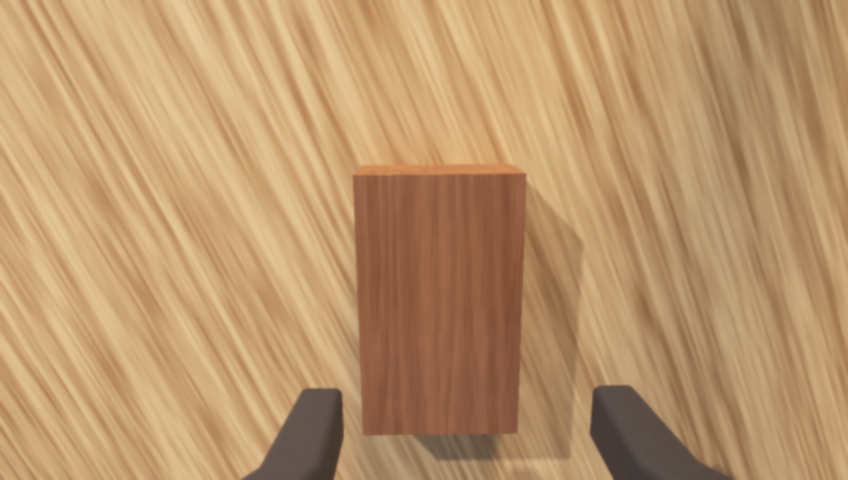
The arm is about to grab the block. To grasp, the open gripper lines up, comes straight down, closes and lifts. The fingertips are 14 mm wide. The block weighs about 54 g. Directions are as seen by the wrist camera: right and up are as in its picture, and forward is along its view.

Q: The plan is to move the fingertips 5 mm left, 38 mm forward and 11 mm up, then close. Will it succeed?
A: Yes.
